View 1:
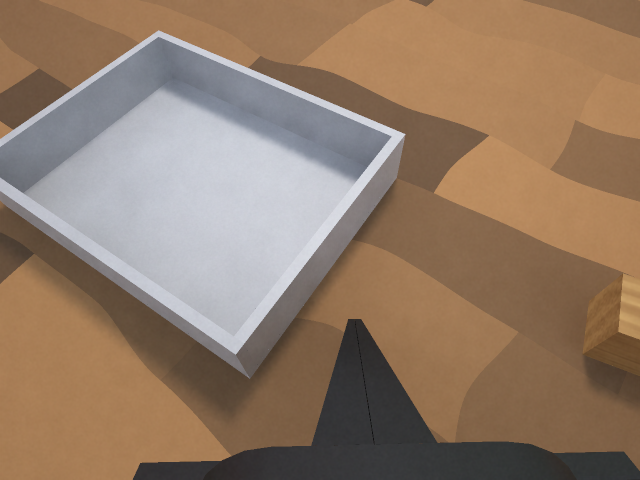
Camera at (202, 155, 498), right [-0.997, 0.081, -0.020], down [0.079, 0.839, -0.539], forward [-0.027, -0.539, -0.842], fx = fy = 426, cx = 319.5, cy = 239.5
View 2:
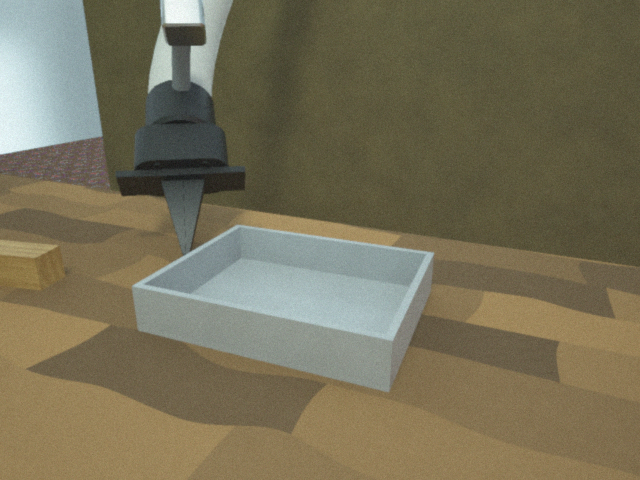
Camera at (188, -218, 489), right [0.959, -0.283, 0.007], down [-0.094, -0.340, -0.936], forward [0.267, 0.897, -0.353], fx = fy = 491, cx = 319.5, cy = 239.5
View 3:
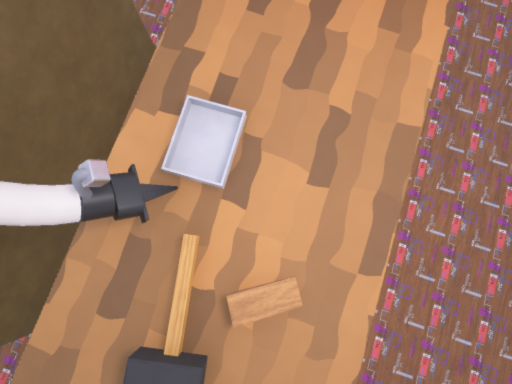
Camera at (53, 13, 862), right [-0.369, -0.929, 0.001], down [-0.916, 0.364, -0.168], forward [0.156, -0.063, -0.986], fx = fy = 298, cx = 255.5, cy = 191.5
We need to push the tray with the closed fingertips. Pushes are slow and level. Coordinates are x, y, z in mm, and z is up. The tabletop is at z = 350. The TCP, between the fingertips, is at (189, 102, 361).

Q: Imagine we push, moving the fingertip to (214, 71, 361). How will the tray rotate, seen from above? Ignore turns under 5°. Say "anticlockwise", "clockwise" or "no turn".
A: no turn

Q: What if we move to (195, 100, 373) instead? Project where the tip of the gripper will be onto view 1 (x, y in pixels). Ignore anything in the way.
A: (335, 306)

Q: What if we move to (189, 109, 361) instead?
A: (356, 343)

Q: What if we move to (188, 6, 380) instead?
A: (330, 92)
